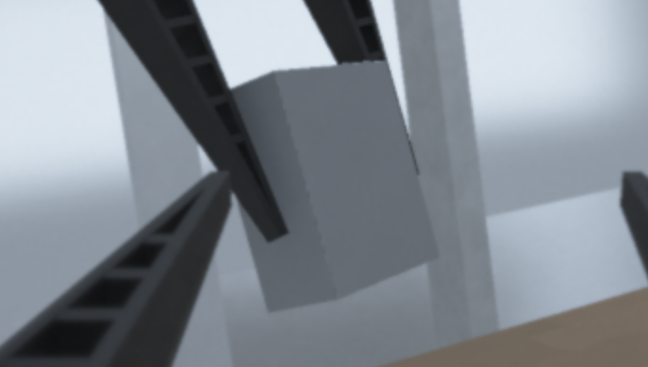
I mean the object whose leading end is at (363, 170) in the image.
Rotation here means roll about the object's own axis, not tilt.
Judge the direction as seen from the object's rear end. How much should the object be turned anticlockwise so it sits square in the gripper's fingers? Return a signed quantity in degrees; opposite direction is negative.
-6
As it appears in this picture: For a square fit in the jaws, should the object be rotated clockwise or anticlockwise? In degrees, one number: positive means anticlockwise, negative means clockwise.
6
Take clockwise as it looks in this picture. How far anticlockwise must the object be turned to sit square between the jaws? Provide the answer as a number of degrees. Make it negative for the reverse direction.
6
